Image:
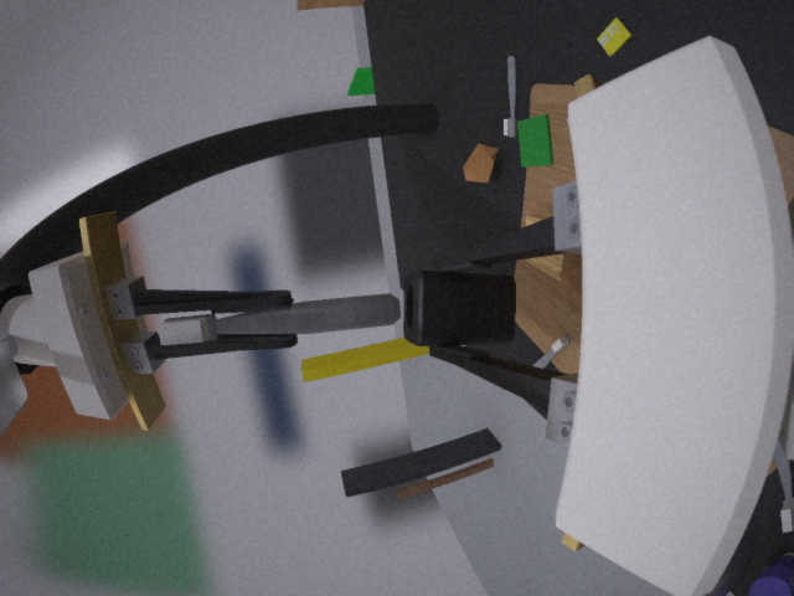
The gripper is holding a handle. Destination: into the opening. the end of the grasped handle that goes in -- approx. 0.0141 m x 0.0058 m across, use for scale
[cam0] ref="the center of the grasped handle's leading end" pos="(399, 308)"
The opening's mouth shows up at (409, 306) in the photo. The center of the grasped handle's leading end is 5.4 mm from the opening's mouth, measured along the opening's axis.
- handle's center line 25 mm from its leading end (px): (342, 314)
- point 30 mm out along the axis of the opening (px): (342, 305)
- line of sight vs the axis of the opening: 76°
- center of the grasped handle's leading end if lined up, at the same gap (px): (398, 306)
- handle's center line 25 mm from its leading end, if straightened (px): (342, 307)
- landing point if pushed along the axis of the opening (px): (411, 308)
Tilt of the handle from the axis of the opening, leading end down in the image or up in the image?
up
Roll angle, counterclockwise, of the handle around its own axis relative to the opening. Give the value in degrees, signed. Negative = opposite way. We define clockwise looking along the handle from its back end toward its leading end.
-5
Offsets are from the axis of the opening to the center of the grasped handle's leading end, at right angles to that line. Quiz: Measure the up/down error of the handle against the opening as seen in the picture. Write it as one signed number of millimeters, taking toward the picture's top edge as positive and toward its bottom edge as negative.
-1.0 mm
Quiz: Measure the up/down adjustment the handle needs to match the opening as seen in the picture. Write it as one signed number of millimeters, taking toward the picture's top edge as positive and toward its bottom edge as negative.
+1.0 mm
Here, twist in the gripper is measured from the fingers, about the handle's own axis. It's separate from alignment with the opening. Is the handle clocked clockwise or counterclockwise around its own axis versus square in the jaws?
counterclockwise
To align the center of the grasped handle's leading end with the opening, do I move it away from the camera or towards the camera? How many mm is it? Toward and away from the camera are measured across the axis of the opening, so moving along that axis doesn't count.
Can't tell exactly from this view: probably between 2.0 mm towards and 8.0 mm away. A closer look or another angle would help.
